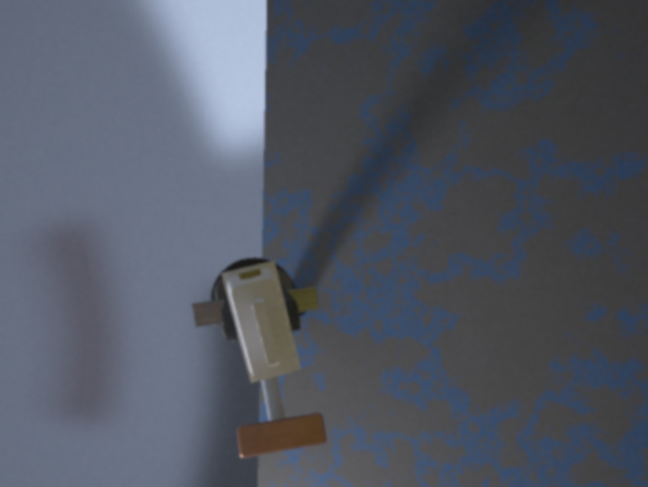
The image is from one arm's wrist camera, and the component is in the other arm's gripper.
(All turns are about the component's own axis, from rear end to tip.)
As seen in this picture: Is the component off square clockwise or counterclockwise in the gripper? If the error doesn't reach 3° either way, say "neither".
Counterclockwise

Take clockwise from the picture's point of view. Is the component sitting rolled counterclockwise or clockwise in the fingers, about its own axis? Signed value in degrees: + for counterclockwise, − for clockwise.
6

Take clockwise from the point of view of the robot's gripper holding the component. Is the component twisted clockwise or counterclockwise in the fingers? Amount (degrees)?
6° clockwise

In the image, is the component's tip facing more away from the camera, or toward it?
Toward

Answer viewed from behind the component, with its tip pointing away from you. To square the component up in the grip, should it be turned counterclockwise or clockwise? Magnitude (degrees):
6° counterclockwise
